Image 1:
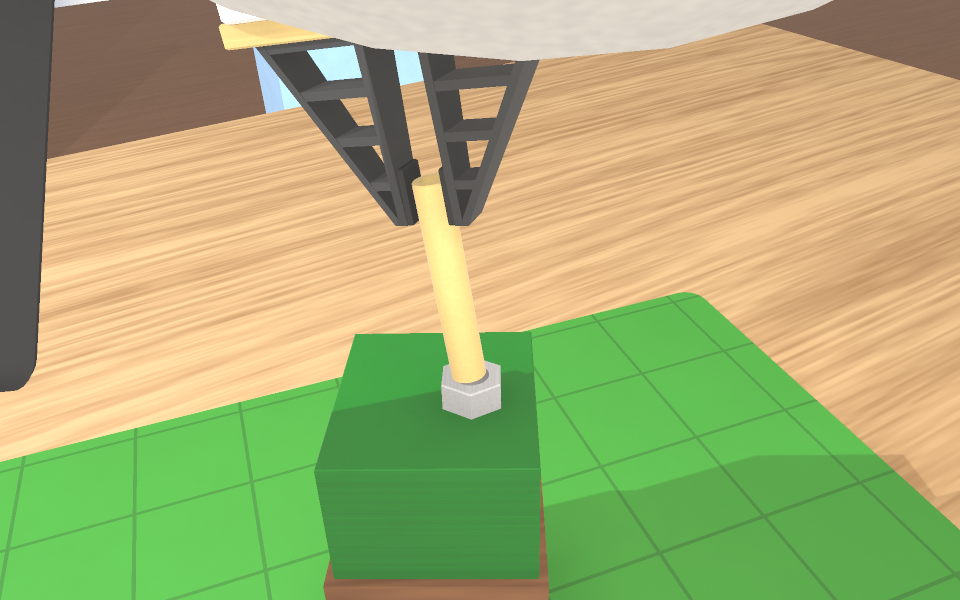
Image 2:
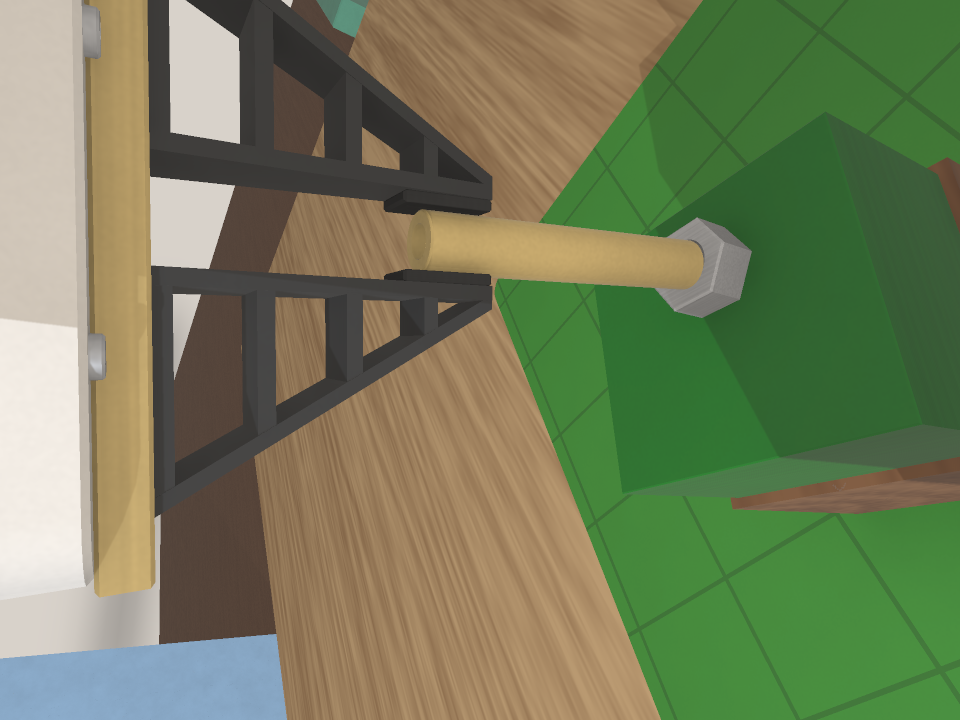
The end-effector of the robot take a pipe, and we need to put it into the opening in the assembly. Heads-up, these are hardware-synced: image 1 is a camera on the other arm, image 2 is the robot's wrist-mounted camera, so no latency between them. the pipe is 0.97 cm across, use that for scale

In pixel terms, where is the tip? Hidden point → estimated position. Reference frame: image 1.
(469, 373)
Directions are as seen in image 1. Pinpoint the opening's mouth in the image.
(471, 374)
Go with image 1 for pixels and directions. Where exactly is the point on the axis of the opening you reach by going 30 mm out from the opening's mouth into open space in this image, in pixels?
(467, 281)
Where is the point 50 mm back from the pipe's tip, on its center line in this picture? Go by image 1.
(435, 206)
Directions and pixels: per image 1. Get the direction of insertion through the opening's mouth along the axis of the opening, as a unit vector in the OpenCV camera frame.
[0.03, 0.86, 0.51]
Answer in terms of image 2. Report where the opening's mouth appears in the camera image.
(684, 264)
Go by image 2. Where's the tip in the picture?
(684, 265)
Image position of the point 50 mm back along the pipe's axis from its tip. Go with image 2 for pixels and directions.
(459, 245)
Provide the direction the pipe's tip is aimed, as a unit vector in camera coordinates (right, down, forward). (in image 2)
[0.87, -0.01, 0.50]
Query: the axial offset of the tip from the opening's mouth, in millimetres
0.8 mm
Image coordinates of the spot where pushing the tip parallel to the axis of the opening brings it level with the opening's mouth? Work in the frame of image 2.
(687, 265)
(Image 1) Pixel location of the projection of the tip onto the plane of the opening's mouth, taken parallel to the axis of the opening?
(469, 375)
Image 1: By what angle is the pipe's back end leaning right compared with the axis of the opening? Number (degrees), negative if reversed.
-7.3
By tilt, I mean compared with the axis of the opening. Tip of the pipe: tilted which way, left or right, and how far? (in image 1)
7.3° to the right
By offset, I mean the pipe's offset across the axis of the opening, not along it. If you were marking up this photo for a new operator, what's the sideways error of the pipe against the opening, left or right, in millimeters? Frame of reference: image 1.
Left, 0.6 mm
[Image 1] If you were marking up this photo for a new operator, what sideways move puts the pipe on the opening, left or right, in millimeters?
Right, 0.6 mm
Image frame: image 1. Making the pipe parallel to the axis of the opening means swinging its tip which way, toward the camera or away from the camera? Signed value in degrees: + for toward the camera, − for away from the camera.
-3.6
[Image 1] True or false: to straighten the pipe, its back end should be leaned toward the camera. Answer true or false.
true
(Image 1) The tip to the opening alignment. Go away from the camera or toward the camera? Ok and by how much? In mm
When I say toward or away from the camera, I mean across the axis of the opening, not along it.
away, 0.5 mm
